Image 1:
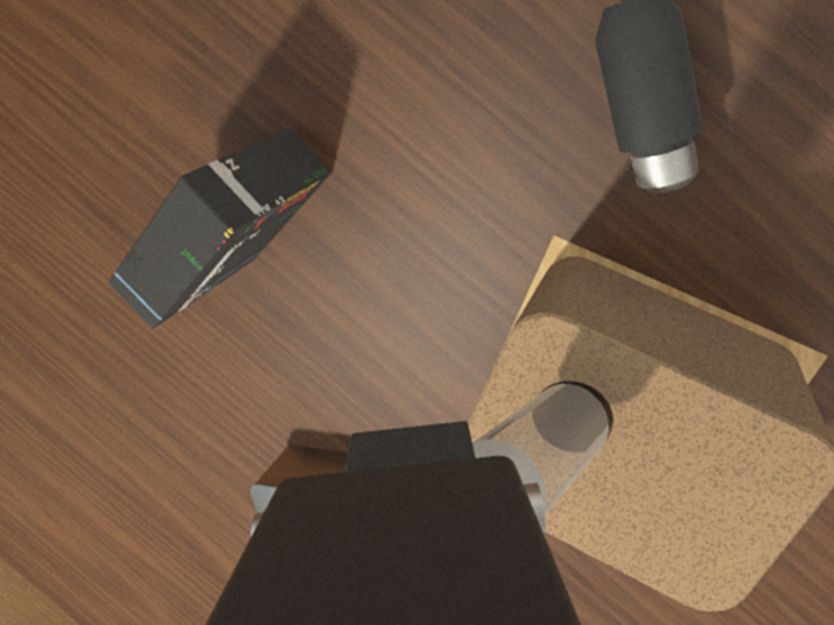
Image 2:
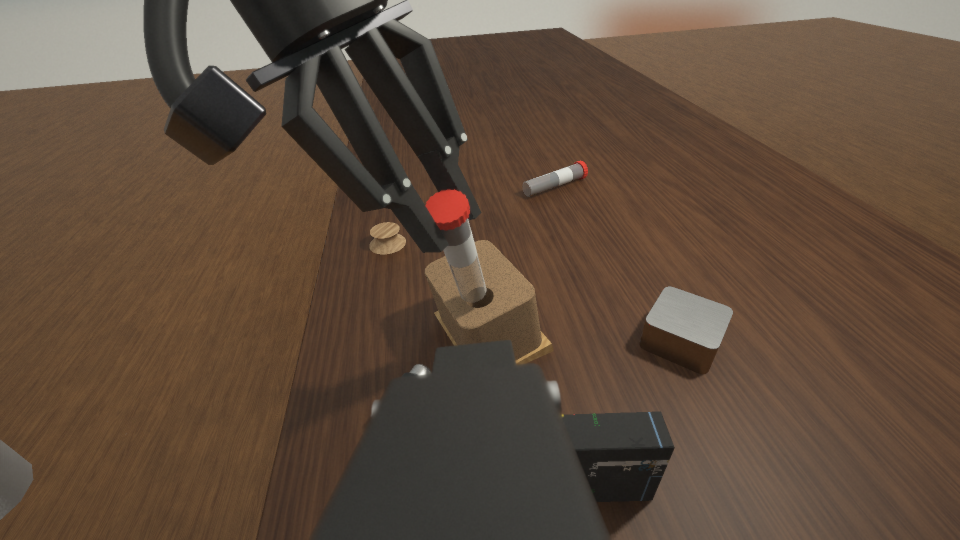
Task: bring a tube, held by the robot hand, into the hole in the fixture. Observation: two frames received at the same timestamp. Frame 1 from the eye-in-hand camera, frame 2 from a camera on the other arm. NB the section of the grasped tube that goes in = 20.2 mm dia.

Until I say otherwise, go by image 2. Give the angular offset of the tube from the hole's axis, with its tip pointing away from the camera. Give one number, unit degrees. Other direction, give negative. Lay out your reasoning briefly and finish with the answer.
Tip at (473, 291)
50 mm back along its center line: (460, 252)
If it were straight, that would be at (458, 239)
The difference has a component of 11.4 px nearer to the camera
At about 0.93 px/mm, that's 11.4 / 0.93 = 12.3 mm
Its rear end leans asin(12.3 / 50) = 14° that way, so its tip points further from the camera
=> 14

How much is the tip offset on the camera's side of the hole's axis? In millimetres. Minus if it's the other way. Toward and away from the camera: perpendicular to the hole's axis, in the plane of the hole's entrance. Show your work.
Image 2: tip at (473, 291), hole at (479, 297)
Image 1: tip at (570, 421), hole at (572, 417)
Let g be the gap along the axis, d the offset away from image 2's camera, and s the offset to the right in image 2
s ≈ -3.6 mm
In image 2 it looks 5.6 mm out along the axis: 0.71 g + 0.71 d + 0.01 s = 5.6
In image 1 it looks -0.2 mm across the axis (right is positive): 0.89 d - 0.46 s = -0.2
Solving: g = 10.0 mm, d = -2.1 mm
=> 2.1

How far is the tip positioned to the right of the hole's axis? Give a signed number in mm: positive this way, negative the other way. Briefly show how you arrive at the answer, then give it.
Tip at (473, 291), hole at (479, 297)
Gap along the axis ≈ 10.0 mm
Pushed straight in, it lands at (475, 300)
Its miss has a component of 4.7 px to the left
Scale that way ≈ 1.32 px/mm
Offset = 4.7 / 1.32 = 3.6 mm
=> -3.6
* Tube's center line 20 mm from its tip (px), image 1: (543, 445)
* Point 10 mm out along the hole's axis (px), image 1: (567, 435)
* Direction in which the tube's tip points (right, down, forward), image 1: [0.50, -0.15, 0.85]
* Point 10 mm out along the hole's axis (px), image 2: (477, 288)
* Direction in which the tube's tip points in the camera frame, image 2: [0.15, 0.55, 0.82]
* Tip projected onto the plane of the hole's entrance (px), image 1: (574, 404)

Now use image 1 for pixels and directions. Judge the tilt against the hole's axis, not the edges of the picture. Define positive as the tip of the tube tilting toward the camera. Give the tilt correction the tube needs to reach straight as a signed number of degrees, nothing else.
7

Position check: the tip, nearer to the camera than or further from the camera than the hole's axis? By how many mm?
4.1 mm nearer

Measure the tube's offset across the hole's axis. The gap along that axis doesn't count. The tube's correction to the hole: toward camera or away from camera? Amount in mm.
Away from camera, 4.1 mm.
